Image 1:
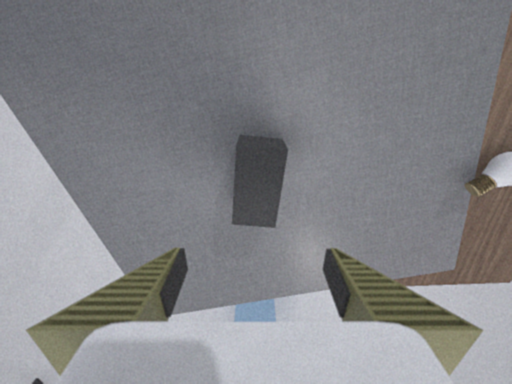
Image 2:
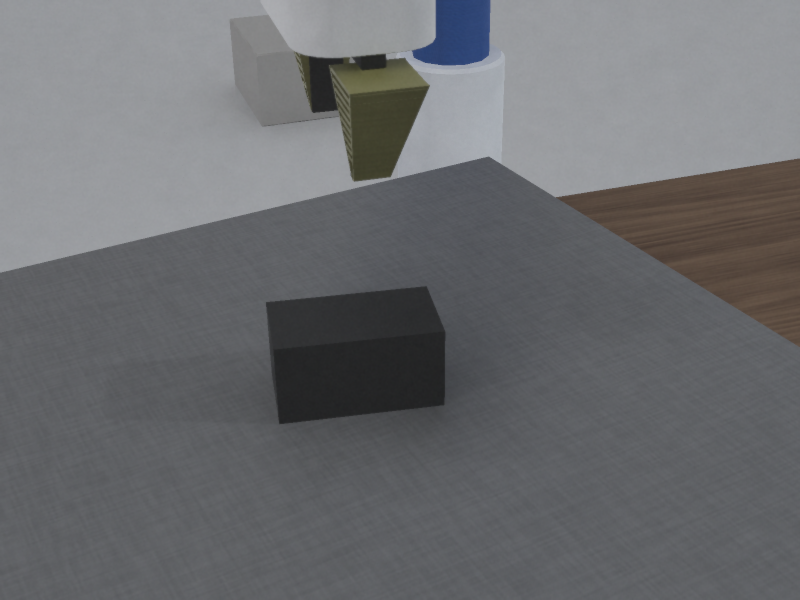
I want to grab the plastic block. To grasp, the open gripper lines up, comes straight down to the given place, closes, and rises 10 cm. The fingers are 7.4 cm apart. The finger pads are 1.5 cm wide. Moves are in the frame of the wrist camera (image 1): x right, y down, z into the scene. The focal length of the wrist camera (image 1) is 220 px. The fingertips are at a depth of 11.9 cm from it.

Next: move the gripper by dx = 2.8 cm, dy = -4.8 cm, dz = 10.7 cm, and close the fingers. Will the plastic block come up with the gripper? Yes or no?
No
